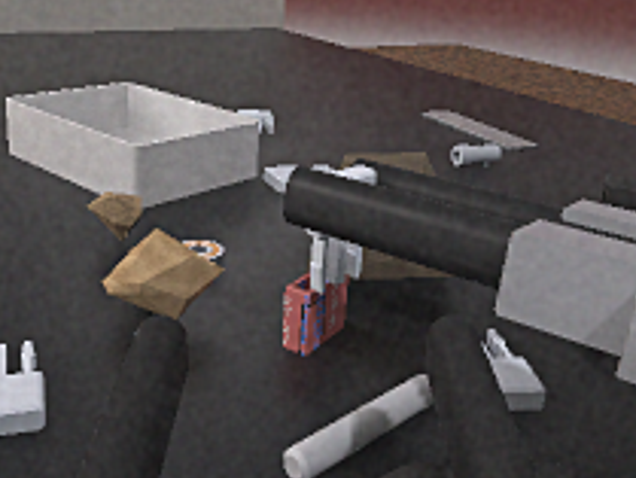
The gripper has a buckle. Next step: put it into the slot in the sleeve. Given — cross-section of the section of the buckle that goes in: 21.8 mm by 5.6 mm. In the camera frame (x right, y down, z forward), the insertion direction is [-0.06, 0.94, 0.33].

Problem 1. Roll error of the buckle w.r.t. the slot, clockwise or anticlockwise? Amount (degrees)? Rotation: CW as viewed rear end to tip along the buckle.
12.9° clockwise
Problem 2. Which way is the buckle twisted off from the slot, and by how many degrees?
Clockwise, 12.9°
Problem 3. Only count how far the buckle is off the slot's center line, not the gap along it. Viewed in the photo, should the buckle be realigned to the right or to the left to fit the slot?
Left
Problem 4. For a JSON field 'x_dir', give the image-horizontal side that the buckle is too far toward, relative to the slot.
right
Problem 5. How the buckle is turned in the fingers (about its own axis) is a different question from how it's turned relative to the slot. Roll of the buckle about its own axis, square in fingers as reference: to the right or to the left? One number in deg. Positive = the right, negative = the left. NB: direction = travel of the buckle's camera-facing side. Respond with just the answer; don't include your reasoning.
-12.7
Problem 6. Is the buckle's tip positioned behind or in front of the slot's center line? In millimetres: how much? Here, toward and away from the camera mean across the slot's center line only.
Unclear from this view: somewhere between 8.0 mm in front and 3.0 mm behind. I'd look again from closer, or from another side.
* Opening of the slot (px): [318, 277]
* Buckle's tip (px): [334, 281]
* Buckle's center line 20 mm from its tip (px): [339, 230]
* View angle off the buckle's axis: 61.8°
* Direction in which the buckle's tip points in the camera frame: [-0.06, 0.93, 0.36]
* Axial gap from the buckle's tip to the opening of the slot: 0.5 mm
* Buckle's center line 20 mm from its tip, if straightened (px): [339, 229]
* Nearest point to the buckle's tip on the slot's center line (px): [318, 276]
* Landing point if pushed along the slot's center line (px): [334, 283]
